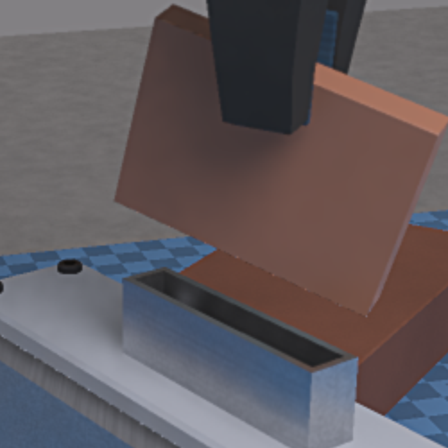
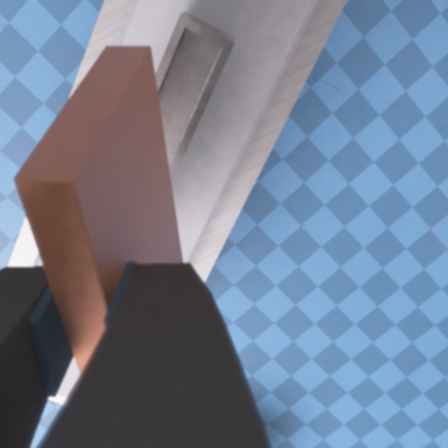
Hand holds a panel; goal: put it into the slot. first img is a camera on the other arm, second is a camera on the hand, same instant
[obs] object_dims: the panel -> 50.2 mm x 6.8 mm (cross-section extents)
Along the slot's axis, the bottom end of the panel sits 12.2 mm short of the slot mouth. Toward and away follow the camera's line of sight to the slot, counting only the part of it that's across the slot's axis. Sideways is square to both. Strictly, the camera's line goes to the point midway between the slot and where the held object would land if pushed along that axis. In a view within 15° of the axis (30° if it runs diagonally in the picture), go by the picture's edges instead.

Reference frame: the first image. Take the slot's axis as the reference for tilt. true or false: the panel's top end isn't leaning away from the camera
true
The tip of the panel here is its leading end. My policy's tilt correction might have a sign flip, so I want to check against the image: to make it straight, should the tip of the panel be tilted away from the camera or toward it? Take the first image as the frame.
The tip should be tilted toward the camera.
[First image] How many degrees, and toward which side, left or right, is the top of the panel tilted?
13 degrees, right
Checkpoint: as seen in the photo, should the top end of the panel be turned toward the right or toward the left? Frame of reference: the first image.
left
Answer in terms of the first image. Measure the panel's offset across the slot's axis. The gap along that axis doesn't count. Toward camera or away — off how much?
1.5 mm away from the camera.
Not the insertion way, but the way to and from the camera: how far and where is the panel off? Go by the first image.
1.5 mm too far from the camera
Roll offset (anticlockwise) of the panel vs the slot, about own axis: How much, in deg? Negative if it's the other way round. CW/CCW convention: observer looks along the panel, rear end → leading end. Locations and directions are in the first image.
28
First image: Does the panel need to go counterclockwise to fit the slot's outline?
No
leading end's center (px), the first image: (243, 249)
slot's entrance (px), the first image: (231, 315)
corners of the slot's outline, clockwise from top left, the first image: (133, 278), (163, 270), (344, 356), (312, 367)
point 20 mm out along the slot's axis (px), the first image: (234, 210)
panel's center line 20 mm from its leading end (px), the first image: (272, 155)
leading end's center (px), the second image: (153, 188)
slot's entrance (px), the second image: (148, 165)
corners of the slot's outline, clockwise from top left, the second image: (184, 27), (222, 47), (118, 283), (84, 268)
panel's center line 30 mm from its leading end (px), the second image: (106, 303)
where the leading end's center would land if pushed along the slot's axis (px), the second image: (160, 171)
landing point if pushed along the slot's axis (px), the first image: (242, 312)
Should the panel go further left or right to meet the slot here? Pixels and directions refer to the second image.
left
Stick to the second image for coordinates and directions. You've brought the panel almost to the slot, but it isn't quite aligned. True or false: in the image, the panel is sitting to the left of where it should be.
False
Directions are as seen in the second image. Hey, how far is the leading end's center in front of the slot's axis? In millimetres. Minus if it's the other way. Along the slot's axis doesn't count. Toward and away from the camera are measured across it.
-0.1
